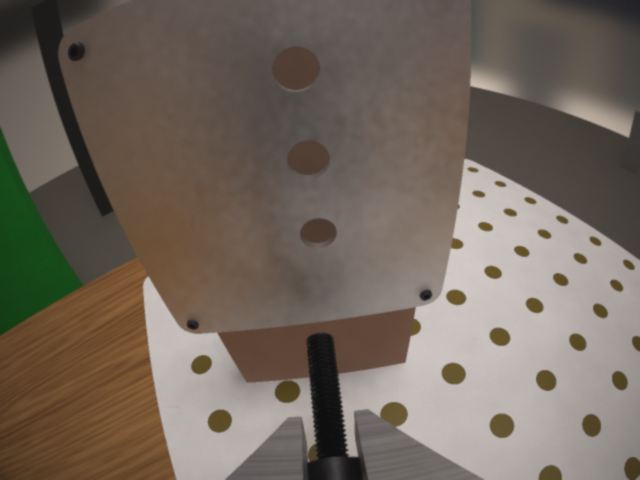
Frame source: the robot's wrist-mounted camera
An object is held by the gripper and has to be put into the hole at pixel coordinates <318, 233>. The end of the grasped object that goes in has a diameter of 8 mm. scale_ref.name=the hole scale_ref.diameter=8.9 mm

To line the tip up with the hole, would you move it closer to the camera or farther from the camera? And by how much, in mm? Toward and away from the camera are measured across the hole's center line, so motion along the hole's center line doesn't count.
Closer, 30 mm
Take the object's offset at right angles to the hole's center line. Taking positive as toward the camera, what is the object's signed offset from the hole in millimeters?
-30 mm
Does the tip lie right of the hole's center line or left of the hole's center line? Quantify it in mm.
Left, 3 mm
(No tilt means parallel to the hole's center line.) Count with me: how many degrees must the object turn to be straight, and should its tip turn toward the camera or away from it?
5 degrees, away from the camera.
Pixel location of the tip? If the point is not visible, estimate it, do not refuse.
(319, 339)
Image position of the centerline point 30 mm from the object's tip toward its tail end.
(331, 442)
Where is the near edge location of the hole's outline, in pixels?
(316, 218)
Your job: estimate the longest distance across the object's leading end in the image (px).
27 px
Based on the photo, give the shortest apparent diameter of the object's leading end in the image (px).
13 px
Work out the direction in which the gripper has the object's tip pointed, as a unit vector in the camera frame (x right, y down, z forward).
[-0.09, -0.68, 0.72]
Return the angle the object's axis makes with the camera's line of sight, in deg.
60 degrees
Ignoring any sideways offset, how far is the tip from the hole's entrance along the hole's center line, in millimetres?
9 mm
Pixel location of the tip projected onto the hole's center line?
(321, 257)
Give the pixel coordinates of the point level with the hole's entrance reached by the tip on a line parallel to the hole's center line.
(317, 315)
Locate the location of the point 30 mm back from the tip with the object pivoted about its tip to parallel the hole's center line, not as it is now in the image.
(330, 440)
